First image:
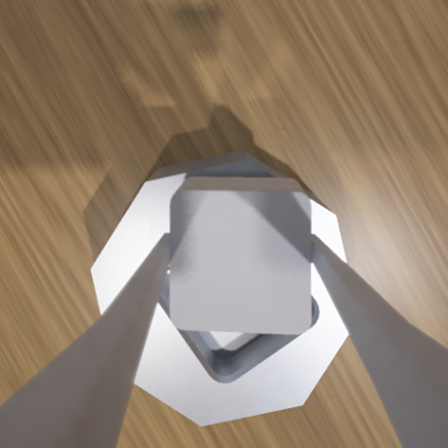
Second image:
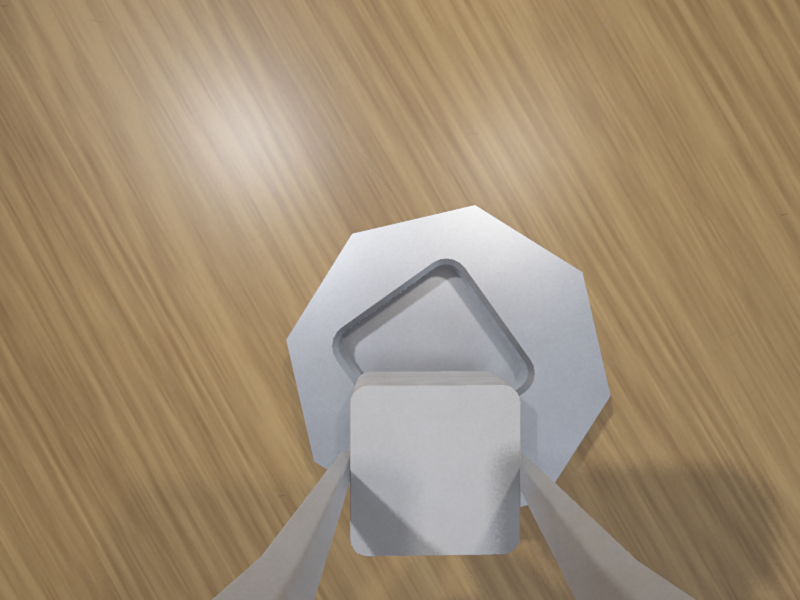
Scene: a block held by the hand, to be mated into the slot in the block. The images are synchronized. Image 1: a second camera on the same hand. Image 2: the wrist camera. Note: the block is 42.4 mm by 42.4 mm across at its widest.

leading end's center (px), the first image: [240, 236]
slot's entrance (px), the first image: [235, 300]
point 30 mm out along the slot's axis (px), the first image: [238, 348]
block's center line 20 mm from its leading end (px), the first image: [239, 257]
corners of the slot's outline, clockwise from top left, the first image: [150, 284], [250, 214], [321, 315], [221, 384]
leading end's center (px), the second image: [427, 443]
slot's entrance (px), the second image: [432, 359]
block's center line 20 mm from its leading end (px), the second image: [434, 466]
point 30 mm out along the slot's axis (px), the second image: [438, 375]
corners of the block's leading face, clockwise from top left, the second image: [355, 371], [499, 370], [499, 513], [355, 515]
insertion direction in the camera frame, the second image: [0.02, -0.01, 1.00]
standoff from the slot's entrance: 3.7 mm
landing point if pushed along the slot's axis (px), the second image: [427, 439]
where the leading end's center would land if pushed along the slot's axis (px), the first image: [240, 233]
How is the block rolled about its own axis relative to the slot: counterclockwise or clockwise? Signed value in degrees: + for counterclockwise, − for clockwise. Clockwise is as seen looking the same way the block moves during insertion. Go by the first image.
-35.4
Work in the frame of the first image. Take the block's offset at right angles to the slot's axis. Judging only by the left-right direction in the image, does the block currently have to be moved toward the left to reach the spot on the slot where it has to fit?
Yes
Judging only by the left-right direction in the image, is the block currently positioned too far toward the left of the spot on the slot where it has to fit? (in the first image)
No
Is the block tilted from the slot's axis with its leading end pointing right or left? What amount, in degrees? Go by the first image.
right, 2.9°
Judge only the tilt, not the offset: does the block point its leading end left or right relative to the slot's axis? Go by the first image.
right
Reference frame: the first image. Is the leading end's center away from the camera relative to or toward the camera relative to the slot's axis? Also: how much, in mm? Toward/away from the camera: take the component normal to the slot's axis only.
toward, 23.9 mm
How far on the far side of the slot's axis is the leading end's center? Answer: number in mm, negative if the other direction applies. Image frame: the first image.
-23.9
